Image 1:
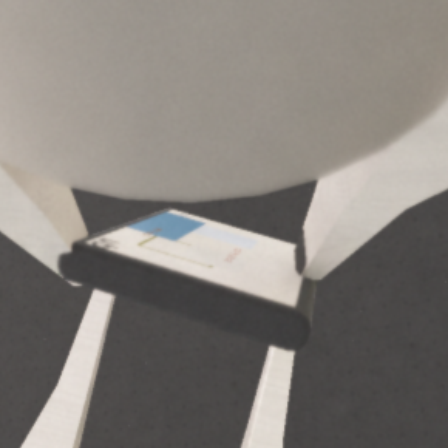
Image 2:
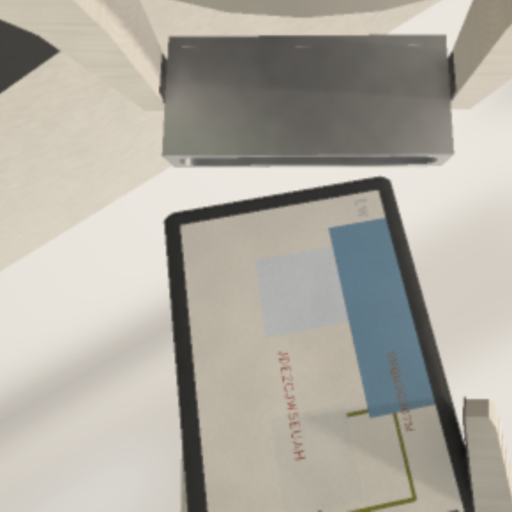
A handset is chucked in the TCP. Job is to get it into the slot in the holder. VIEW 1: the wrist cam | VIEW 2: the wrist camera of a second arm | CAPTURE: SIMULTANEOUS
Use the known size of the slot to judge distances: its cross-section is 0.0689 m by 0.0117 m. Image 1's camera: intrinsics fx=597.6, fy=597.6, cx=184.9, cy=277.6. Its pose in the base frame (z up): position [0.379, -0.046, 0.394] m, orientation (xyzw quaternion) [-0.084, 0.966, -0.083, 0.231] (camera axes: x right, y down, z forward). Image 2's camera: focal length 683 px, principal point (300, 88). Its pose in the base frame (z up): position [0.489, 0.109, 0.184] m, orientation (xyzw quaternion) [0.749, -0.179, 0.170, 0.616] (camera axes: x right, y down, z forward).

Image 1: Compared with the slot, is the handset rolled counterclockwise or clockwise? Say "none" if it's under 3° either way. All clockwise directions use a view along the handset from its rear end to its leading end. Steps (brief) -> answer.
Across its leading end, its midline runs from (164, 218) to (315, 262)
Matched to the slot, that would run from (164, 220) to (315, 260)
So it's rolled about 2° clockwise
Final answer: none
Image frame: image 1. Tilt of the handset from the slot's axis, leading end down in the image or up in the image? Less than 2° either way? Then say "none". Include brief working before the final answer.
Leading end at (238, 239)
50 mm back along its center line: (215, 261)
If it were straight, that would be at (252, 228)
The difference has a component of 32.2 px down in the image
At about 3.03 px/mm, that's 32.2 / 3.03 = 10.6 mm
Its rear end leans asin(10.6 / 50) = 12° that way, so its leading end points up in the image
Final answer: up
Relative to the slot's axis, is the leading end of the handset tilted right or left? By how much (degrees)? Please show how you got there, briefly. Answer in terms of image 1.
Leading end at (238, 239)
50 mm back along its center line: (215, 261)
If it were straight, that would be at (252, 228)
The difference has a component of 36.8 px left
At about 3.03 px/mm, that's 36.8 / 3.03 = 12.1 mm
Its rear end leans asin(12.1 / 50) = 14° that way, so its leading end points right
Final answer: right, 14°
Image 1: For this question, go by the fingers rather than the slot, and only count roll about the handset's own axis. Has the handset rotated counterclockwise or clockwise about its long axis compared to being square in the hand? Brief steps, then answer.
Across its leading end, its midline runs from (164, 218) to (315, 262)
Square in the fingers, that would run from (162, 239) to (318, 240)
So it's rolled about 16° clockwise
Final answer: clockwise
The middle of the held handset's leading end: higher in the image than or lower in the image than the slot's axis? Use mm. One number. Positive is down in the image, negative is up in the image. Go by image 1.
-19.3
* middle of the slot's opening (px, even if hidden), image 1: (203, 286)
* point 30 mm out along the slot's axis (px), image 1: (206, 287)
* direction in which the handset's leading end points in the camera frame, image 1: [0.24, -0.20, 0.95]
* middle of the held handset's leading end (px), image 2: (278, 199)
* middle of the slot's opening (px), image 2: (307, 161)
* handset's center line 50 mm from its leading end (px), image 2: (310, 376)
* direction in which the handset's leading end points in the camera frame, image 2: [-0.18, -0.83, 0.53]
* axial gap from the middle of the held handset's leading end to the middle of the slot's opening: 7.1 mm
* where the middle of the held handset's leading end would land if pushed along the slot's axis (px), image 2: (278, 175)
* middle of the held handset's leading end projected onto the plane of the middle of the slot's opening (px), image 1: (236, 241)
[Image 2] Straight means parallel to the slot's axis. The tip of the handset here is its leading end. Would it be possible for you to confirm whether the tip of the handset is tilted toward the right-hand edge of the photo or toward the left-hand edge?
It is tilted toward the left-hand edge.
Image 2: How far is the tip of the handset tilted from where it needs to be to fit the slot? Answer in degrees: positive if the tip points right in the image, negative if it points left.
-10°
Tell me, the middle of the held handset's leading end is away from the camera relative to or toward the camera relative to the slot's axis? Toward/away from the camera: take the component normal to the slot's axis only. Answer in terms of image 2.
away
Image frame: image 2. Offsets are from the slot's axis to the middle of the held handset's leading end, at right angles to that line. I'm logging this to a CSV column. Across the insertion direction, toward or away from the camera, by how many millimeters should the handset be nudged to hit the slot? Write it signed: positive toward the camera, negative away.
22.4
